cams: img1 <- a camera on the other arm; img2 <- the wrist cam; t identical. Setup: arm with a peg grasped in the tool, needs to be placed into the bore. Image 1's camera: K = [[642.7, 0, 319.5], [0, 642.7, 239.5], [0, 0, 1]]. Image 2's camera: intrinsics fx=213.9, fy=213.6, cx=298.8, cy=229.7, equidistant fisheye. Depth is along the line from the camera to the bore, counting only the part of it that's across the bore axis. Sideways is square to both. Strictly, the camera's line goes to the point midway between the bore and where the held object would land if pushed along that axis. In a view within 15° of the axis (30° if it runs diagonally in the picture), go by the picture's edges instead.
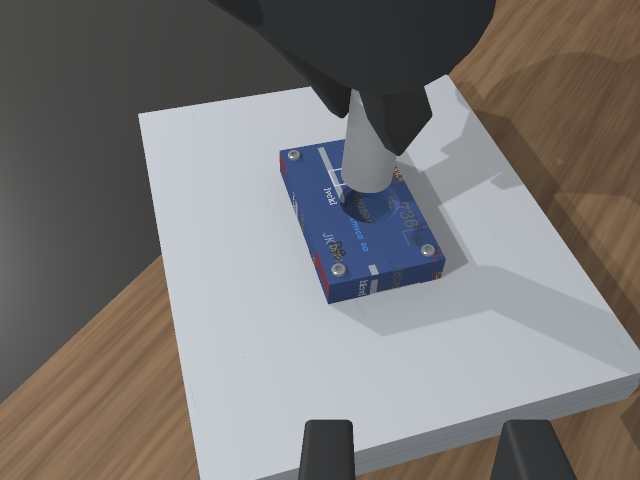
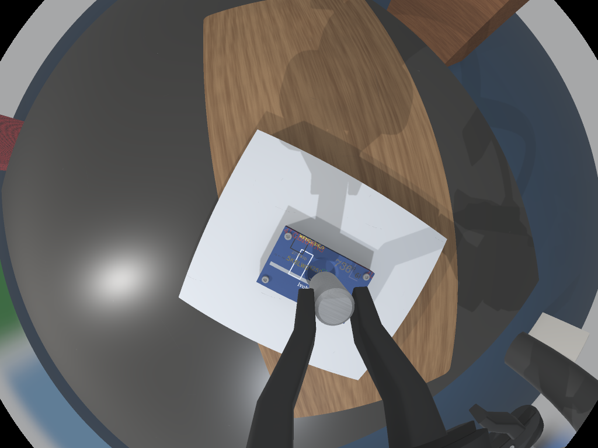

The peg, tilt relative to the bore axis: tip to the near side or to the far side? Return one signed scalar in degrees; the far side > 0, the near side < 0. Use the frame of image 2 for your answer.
2.2
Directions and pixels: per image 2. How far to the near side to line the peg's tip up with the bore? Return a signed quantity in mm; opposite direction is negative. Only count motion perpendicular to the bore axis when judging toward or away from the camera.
3.8
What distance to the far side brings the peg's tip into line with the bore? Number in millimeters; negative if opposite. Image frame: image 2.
-3.8
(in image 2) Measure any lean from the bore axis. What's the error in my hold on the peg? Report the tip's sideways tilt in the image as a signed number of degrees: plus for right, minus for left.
-2.1°
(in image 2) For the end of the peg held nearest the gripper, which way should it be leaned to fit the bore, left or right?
left
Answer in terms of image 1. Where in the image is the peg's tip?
(365, 178)
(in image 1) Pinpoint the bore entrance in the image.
(369, 201)
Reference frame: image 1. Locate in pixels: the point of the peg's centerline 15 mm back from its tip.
(370, 150)
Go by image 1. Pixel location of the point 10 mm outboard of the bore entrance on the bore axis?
(371, 184)
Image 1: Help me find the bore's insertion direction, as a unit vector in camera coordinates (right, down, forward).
[-0.02, 0.65, 0.76]
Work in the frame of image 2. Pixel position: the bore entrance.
(321, 273)
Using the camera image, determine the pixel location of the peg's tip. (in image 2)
(323, 285)
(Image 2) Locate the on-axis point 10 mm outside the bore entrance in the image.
(323, 277)
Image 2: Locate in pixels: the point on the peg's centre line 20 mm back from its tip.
(328, 294)
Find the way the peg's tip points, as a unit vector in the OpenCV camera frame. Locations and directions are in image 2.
[-0.02, -0.01, 1.00]
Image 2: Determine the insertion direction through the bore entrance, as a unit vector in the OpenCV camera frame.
[0.00, -0.06, 1.00]
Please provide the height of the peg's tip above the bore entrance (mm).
16.0
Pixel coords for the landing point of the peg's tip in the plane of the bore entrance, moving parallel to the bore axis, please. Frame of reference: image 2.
(321, 278)
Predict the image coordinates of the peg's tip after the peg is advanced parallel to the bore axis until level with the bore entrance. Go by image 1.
(362, 205)
